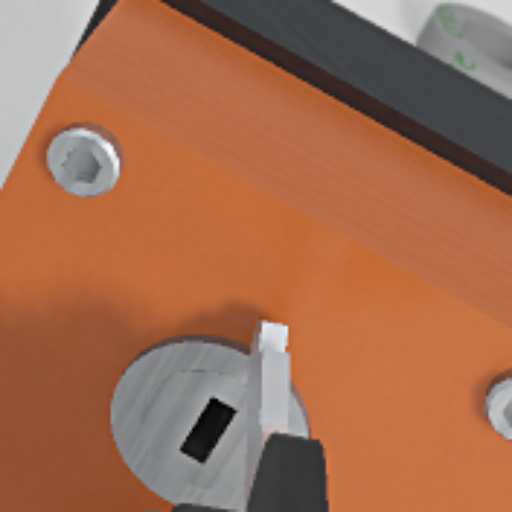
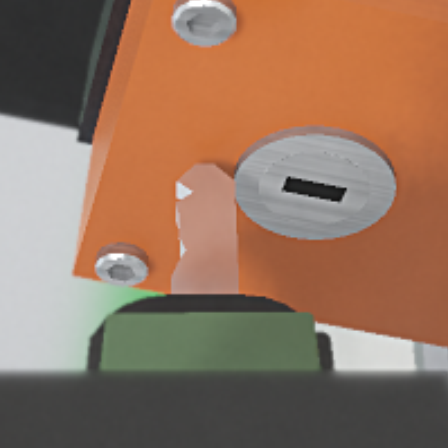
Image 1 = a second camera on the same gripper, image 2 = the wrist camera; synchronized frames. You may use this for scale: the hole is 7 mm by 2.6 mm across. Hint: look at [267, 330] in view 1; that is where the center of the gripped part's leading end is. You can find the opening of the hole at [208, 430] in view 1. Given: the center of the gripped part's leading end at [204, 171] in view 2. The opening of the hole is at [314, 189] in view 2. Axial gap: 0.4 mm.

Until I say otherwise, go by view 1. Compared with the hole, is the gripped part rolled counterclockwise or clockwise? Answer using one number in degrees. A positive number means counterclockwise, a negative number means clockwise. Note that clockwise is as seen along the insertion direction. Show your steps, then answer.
Across its leading end, its midline runs from [255, 327] to [280, 332]
Matched to the hole, that would run from [256, 325] to [279, 334]
So it's rolled about 14° counterclockwise
Final answer: 14
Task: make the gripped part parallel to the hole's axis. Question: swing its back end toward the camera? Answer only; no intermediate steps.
Yes
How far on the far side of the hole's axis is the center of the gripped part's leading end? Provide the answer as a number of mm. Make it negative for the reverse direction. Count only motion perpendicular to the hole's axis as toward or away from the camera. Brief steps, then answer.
View 1: leading end at [267, 330], hole at [208, 430]
View 2: leading end at [204, 171], hole at [314, 189]
Let g be the gap along the axis, d the offset away from view 1's camera, and s the offset to the right in view 1
s ≈ 1.9 mm
In view 1 it looks -9.6 mm out along the axis: 0.62 g + 0.78 d - 0.01 s = -9.6
In view 2 it looks -12.2 mm across the axis (right is positive): 0.99 d + 0.15 s = -12.2
Solving: g = 0.4 mm, d = -12.6 mm
Final answer: -12.6
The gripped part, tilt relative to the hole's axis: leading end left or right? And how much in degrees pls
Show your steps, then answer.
Leading end at [267, 330]
20 mm back along its center line: [269, 500]
If it were straight, that would be at [216, 476]
The difference has a component of 58.2 px right
At about 13.47 px/mm, that's 58.2 / 13.47 = 4.3 mm
Its back end leans asin(4.3 / 20) = 12° that way, so its leading end points left
Final answer: Left, 12°
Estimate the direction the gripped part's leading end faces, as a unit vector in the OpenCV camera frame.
[0.01, -0.41, 0.91]
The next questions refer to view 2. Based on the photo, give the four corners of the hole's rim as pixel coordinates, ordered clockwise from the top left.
[287, 176], [347, 188], [340, 202], [281, 190]
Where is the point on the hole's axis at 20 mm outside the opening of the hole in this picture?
[319, 352]
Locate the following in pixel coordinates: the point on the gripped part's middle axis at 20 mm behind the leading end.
[205, 304]
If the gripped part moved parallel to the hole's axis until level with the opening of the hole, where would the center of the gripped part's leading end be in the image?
[204, 168]
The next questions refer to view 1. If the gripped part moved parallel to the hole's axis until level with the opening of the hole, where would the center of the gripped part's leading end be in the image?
[268, 327]
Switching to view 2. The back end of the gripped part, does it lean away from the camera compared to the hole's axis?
No
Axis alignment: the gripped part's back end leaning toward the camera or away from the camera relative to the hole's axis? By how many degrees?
Toward, 12°
